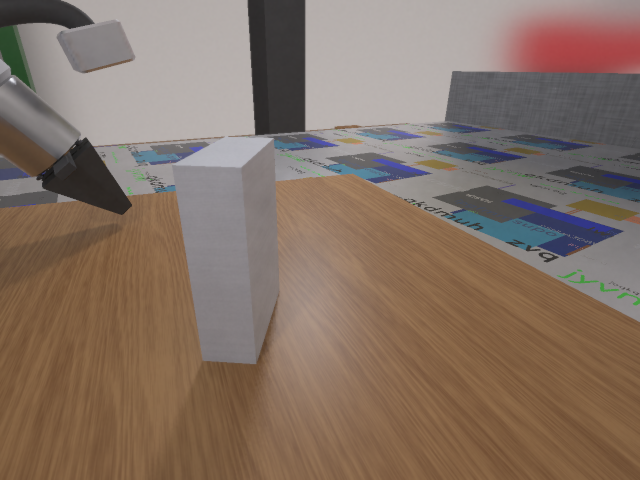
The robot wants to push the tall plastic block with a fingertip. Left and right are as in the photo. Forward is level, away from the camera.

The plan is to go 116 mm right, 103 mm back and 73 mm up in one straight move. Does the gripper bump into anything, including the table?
Yes
